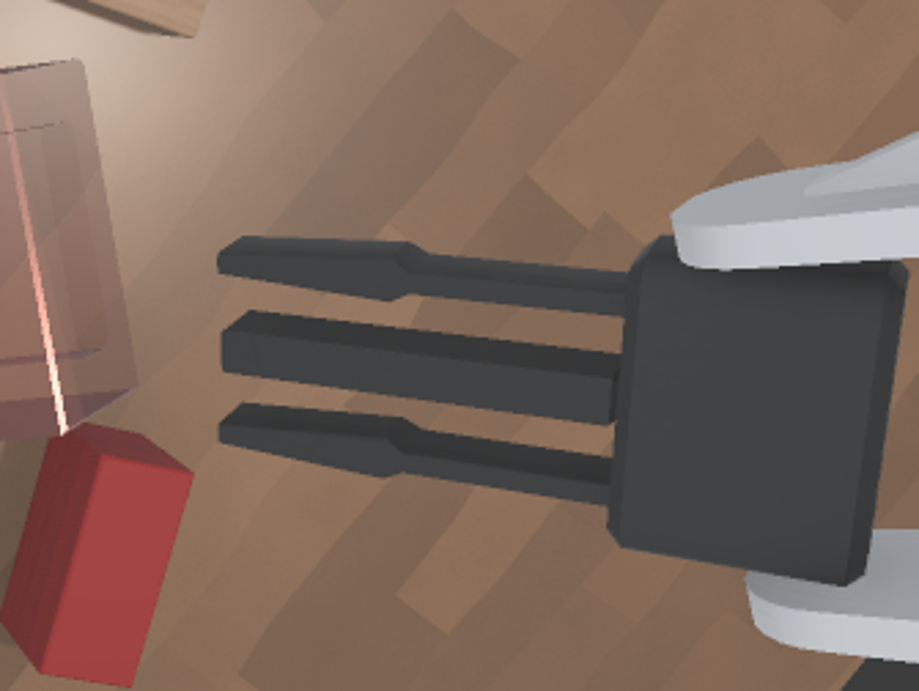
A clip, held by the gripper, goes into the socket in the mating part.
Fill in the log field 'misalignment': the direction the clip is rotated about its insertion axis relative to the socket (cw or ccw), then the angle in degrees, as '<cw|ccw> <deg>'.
ccw 7

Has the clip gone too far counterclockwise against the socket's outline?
Yes

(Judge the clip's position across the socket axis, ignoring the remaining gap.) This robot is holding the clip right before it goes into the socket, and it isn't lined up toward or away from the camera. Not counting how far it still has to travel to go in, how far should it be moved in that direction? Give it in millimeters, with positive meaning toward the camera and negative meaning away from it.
+1.2 mm

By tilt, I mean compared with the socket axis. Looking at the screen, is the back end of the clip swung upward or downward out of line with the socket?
downward

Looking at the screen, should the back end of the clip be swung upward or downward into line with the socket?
upward

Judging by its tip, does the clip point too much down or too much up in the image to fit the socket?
up

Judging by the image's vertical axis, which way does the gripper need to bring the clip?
Up

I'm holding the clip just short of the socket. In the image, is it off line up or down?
down

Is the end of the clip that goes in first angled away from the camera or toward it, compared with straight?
away

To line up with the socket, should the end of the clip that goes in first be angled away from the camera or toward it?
toward
